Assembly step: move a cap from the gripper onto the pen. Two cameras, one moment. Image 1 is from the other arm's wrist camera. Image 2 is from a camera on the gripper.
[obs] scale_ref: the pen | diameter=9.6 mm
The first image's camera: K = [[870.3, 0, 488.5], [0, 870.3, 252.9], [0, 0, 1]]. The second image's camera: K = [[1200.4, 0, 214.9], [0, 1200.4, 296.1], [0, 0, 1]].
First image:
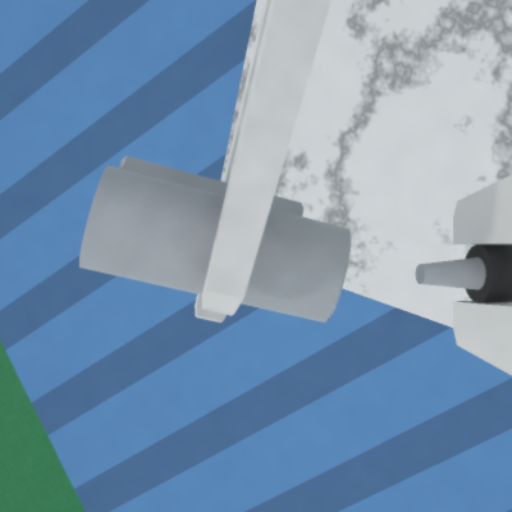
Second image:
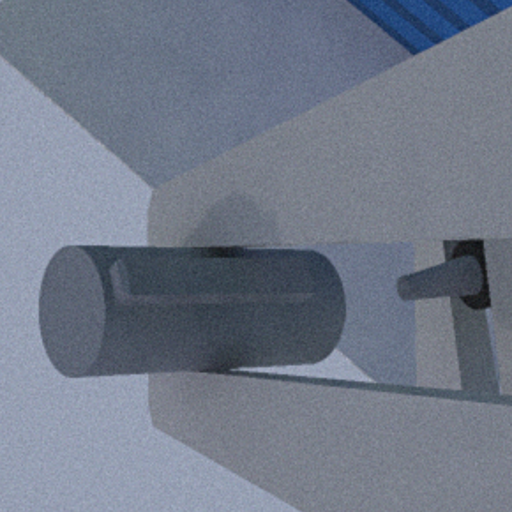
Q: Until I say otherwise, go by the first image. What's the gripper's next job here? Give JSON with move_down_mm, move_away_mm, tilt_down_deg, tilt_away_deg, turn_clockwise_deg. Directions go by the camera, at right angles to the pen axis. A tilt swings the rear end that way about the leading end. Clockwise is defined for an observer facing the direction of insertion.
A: {"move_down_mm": -0.1, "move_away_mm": -0.1, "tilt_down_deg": 14, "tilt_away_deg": -12, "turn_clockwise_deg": 0}
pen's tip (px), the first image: [419, 274]
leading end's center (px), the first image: [337, 275]
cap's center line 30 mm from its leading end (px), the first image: [104, 218]
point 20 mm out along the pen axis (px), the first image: [283, 275]
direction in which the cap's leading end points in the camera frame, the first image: [0.91, 0.25, 0.32]
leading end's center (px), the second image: [308, 307]
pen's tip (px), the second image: [403, 288]
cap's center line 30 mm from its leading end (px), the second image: [80, 311]
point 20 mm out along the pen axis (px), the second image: [249, 320]
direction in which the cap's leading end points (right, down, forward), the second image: [0.80, -0.01, 0.60]
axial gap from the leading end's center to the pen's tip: 12.5 mm
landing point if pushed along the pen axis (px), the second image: [402, 287]
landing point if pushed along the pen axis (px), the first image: [419, 274]
